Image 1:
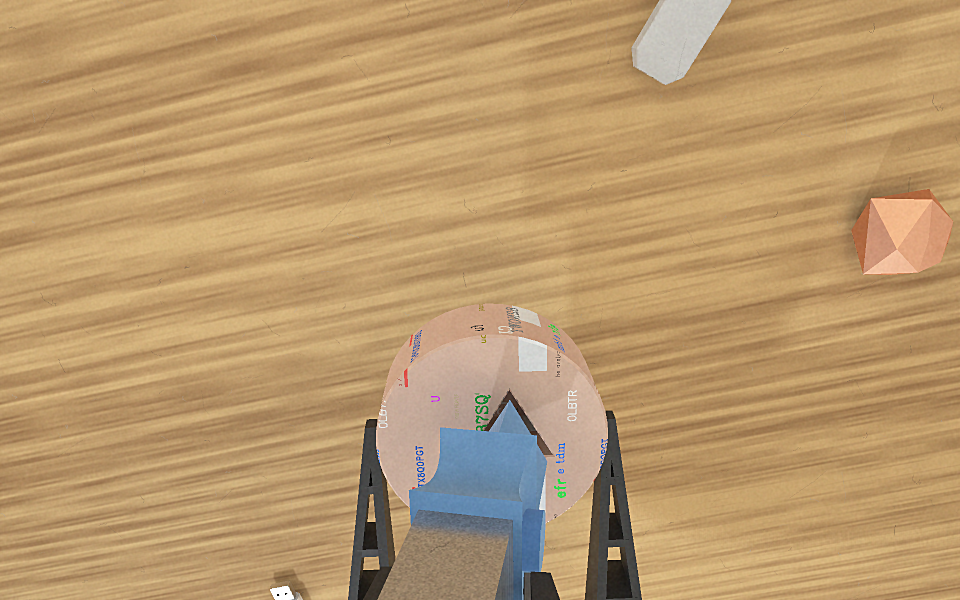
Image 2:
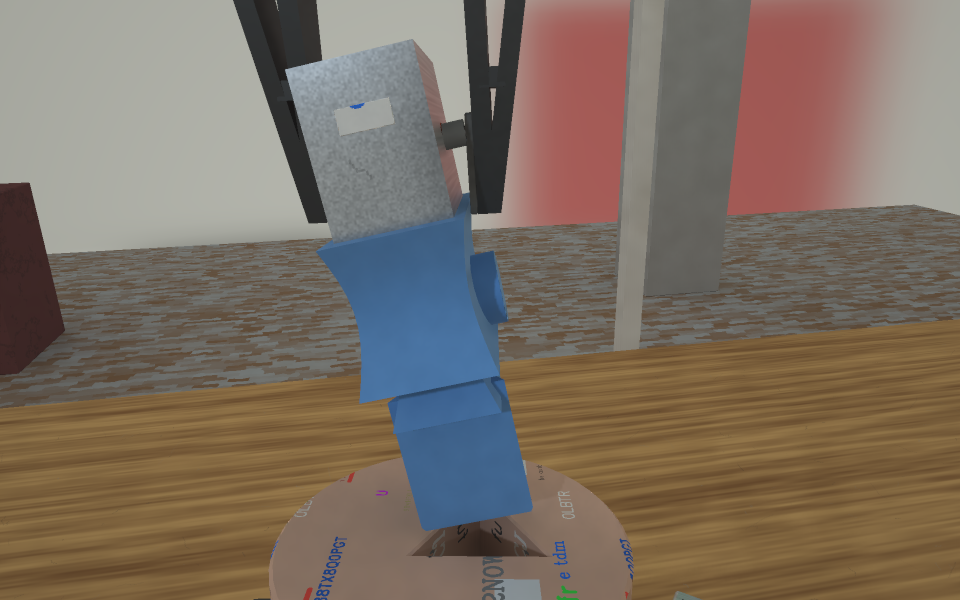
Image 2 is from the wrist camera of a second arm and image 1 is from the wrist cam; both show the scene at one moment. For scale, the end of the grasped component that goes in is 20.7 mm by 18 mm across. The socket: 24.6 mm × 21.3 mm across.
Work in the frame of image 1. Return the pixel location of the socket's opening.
(509, 435)

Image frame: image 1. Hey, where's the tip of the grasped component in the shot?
(510, 437)

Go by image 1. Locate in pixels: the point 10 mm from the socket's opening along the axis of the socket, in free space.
(512, 455)

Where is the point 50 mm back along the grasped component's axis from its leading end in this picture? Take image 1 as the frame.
(473, 562)

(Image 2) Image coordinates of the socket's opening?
(479, 530)

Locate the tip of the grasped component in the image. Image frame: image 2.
(478, 504)

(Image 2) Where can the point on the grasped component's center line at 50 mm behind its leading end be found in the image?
(416, 252)

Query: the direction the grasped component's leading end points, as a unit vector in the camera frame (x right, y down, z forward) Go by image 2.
[0.22, 0.95, 0.24]

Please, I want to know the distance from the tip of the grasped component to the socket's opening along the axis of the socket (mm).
4.3 mm

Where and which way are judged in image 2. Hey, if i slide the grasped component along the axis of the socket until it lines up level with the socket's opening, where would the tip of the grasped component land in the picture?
(478, 523)

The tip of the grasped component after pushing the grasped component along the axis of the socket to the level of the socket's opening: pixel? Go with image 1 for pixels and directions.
(509, 429)

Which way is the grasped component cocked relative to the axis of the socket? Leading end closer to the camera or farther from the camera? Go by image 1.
farther

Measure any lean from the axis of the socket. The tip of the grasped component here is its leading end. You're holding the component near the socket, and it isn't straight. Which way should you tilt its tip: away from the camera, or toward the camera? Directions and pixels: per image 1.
toward

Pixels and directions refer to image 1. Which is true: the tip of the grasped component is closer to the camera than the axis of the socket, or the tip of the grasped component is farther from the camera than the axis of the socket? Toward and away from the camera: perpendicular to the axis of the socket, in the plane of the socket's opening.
closer

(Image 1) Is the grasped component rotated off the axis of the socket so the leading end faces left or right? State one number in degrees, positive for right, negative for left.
12.5

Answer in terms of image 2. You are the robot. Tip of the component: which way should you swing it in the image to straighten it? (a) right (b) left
b

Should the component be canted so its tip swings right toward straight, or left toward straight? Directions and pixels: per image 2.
Left
